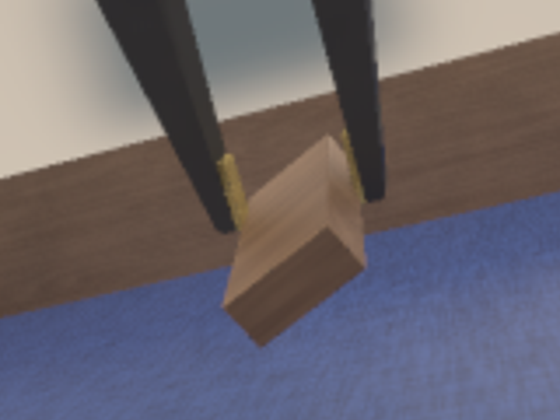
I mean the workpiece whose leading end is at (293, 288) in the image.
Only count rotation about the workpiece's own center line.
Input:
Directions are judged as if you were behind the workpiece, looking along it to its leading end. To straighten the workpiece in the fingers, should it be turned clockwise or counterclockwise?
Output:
counterclockwise

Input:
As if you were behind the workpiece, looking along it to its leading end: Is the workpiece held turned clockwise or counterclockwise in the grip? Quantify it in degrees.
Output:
clockwise, 25.1 degrees

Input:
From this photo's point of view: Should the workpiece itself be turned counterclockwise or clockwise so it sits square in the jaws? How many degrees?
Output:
clockwise, 25.1 degrees

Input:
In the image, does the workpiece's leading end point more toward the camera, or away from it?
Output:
toward

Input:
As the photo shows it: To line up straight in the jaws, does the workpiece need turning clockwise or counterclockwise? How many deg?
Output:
clockwise, 25.1 degrees
